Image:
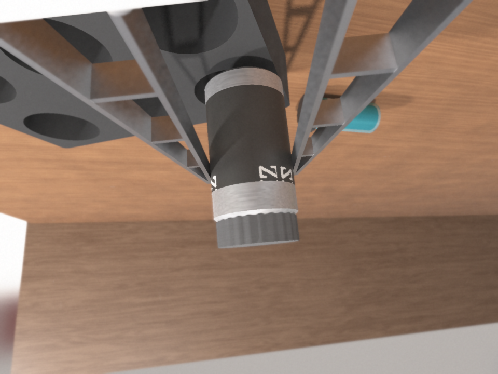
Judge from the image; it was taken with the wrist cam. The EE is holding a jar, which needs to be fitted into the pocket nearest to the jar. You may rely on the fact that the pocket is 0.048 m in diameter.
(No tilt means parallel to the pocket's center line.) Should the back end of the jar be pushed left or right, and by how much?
Left, 2°
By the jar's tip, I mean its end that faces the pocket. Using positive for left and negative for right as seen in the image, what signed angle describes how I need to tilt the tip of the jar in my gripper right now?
-2°
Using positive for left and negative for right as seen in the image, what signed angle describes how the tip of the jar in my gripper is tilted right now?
2°
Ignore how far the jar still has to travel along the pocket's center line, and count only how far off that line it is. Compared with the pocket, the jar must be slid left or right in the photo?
Left
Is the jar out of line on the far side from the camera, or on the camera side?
On the camera side, 21.0 mm.
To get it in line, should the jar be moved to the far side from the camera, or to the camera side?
To the far side from the camera, 21.0 mm.
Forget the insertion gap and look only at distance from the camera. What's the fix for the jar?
Move it away from the camera.
